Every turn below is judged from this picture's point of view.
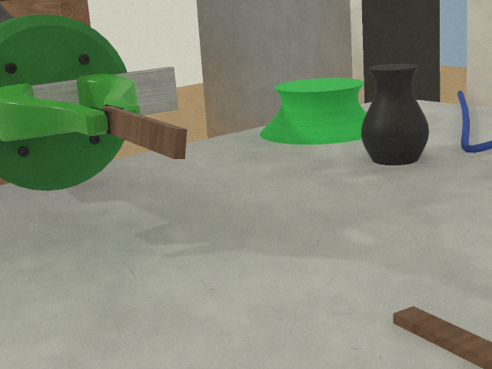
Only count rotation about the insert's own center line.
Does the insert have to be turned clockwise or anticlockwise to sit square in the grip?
anticlockwise
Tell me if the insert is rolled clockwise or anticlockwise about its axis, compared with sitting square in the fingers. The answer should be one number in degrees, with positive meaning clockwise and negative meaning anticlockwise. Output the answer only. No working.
10
